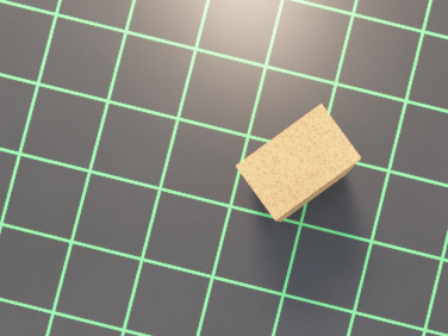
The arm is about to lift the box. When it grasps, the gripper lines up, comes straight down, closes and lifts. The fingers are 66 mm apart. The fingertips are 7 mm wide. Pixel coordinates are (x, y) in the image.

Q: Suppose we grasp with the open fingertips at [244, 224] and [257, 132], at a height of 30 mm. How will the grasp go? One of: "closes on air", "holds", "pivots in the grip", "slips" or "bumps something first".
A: slips
